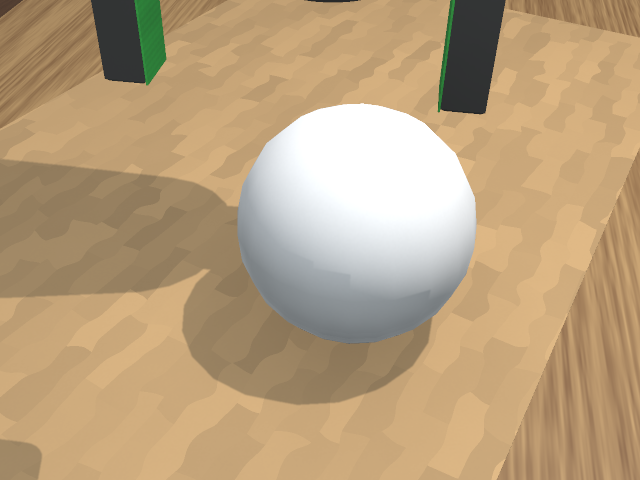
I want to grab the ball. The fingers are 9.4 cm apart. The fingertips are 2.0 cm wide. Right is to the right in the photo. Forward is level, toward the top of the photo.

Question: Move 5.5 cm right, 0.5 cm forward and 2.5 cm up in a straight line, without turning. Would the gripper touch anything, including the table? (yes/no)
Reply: no
